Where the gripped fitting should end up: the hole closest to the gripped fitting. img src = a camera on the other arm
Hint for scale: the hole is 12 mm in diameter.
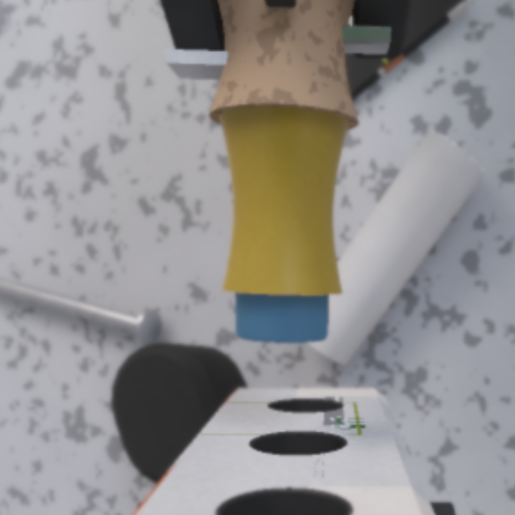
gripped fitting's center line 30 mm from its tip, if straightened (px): (276, 61)
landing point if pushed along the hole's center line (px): (284, 444)
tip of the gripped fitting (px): (282, 337)
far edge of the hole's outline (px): (297, 431)
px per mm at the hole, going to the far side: 2.0
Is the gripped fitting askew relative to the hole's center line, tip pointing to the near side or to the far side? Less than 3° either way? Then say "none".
none
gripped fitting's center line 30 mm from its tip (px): (285, 60)
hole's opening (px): (298, 442)
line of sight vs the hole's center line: 75°
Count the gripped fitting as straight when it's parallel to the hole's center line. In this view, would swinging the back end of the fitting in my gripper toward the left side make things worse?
No
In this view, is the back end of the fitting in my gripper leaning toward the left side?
No
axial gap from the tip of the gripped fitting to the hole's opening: 13 mm
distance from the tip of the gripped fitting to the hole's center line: 2 mm
